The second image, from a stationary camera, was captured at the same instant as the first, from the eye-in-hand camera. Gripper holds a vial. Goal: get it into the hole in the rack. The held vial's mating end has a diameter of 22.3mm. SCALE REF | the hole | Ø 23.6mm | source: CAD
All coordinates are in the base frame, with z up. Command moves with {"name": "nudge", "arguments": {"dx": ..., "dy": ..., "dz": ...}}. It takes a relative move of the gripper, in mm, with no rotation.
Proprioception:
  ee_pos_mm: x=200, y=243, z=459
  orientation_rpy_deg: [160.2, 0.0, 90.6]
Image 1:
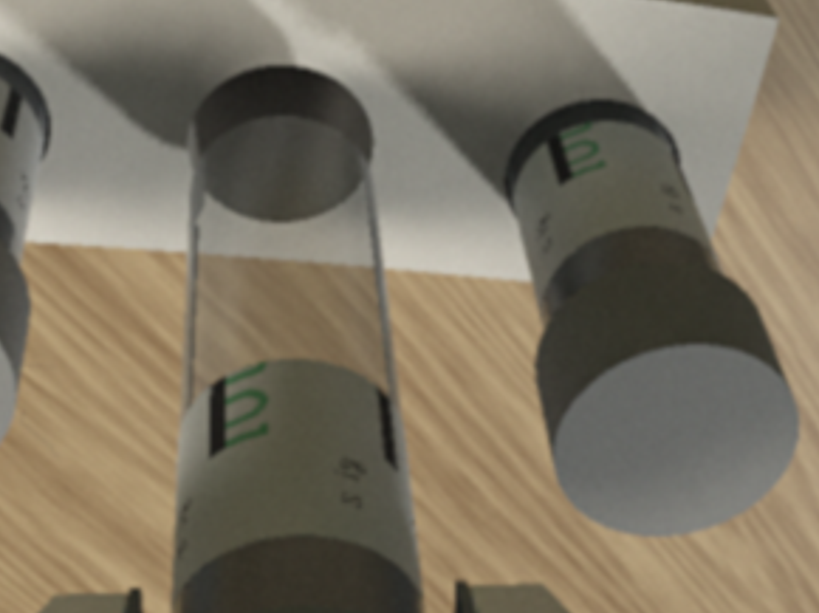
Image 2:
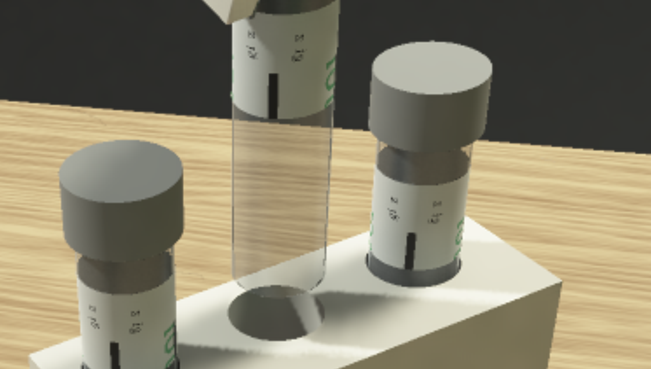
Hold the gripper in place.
{"name": "nudge", "arguments": {"dx": 0, "dy": 0, "dz": 0}}
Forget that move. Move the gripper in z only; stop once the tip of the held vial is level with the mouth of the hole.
{"name": "nudge", "arguments": {"dx": 0, "dy": 0, "dz": -11}}
